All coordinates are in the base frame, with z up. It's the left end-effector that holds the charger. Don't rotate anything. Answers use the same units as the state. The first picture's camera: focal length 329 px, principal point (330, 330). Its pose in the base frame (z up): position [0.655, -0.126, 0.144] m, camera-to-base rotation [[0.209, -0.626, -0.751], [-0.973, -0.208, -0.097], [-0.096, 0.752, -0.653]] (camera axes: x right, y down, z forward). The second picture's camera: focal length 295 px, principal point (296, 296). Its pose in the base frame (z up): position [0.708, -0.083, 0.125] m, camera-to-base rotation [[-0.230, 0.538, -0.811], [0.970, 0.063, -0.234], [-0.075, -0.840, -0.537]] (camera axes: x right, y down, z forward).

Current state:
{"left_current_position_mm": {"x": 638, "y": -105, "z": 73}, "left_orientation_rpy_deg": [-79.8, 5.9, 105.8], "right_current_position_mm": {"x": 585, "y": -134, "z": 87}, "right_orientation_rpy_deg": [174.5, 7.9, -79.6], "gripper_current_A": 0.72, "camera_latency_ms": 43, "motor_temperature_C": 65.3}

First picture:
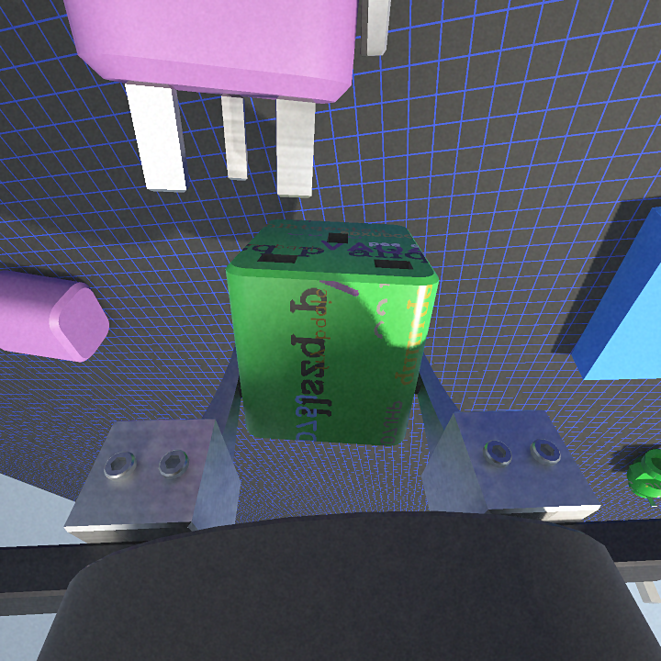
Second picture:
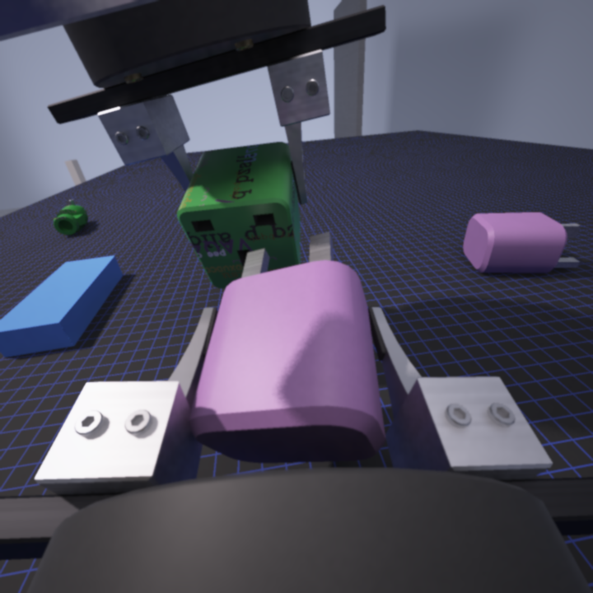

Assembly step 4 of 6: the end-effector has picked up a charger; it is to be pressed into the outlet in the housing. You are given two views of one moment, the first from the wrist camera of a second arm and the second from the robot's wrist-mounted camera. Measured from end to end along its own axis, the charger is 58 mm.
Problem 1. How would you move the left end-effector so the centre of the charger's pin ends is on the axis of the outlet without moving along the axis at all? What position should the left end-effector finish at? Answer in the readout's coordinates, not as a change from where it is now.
{"x": 643, "y": -126, "z": 75}
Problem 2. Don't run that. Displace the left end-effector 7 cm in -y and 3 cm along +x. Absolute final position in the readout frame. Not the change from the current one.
{"x": 668, "y": -175, "z": 73}
